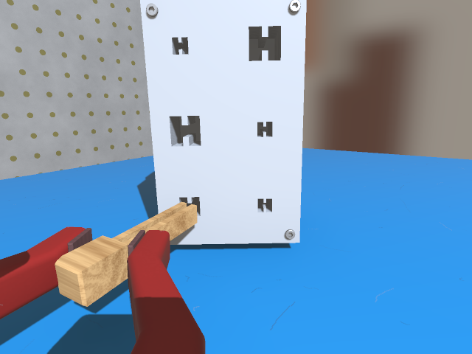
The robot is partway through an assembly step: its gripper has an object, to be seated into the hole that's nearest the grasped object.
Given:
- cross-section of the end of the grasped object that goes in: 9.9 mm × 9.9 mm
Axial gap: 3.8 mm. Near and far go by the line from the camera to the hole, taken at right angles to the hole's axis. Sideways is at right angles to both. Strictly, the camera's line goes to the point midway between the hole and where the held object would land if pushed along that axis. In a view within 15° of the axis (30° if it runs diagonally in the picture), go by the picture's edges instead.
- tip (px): (189, 212)
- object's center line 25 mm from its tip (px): (157, 231)
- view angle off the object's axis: 42.8°
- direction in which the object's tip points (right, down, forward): [0.46, -0.25, 0.85]
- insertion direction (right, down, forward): [0.01, -0.22, 0.97]
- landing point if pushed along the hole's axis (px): (190, 209)

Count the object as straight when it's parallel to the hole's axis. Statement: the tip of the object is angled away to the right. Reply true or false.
true

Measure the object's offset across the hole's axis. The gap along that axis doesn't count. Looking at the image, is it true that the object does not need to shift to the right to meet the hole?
Yes

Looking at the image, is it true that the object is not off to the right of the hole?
No

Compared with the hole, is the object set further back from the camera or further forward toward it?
Further back

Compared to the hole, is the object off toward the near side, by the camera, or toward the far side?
Toward the far side, 1 mm.

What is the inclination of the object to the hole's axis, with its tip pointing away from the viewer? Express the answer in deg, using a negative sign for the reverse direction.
-15.8

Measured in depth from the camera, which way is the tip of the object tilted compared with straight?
Toward the camera
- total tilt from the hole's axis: 27.0°
